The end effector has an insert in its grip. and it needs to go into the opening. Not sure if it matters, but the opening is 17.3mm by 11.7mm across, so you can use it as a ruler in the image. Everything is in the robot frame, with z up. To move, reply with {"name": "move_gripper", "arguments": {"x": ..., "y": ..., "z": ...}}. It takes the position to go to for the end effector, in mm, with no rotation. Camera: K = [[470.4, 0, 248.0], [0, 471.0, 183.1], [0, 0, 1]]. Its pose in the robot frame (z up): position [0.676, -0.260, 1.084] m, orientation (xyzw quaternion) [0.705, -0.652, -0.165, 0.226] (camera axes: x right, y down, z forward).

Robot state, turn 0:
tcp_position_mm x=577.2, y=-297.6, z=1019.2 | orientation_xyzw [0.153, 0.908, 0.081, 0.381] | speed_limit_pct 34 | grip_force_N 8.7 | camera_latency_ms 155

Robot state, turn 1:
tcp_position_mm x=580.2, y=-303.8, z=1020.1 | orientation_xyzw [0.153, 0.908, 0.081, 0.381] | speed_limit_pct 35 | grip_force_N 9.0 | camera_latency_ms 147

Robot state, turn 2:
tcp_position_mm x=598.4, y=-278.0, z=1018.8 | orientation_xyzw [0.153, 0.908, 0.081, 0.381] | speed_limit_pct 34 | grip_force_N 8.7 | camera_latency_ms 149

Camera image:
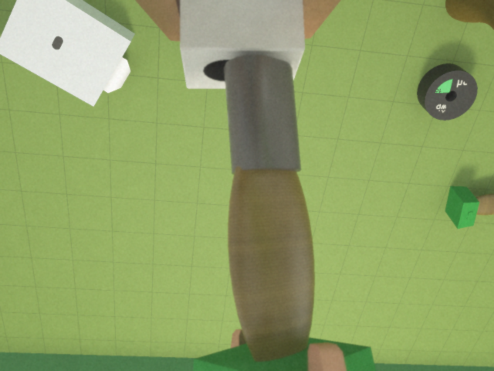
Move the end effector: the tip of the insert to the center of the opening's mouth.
{"name": "move_gripper", "arguments": {"x": 595.4, "y": -274.6, "z": 1014.4}}
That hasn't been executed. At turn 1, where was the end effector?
x=580.2, y=-303.8, z=1020.1
